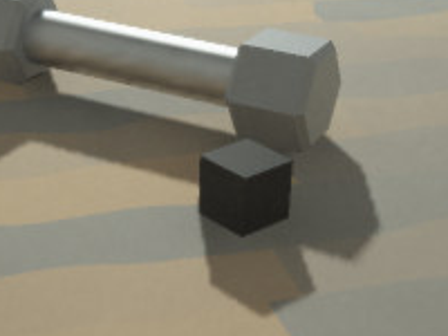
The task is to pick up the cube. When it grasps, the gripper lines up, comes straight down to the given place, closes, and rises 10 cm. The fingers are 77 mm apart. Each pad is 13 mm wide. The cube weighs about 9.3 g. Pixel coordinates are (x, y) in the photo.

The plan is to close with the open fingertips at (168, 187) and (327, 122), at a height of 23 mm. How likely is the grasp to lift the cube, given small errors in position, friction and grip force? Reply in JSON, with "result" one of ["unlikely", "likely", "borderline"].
{"result": "borderline"}
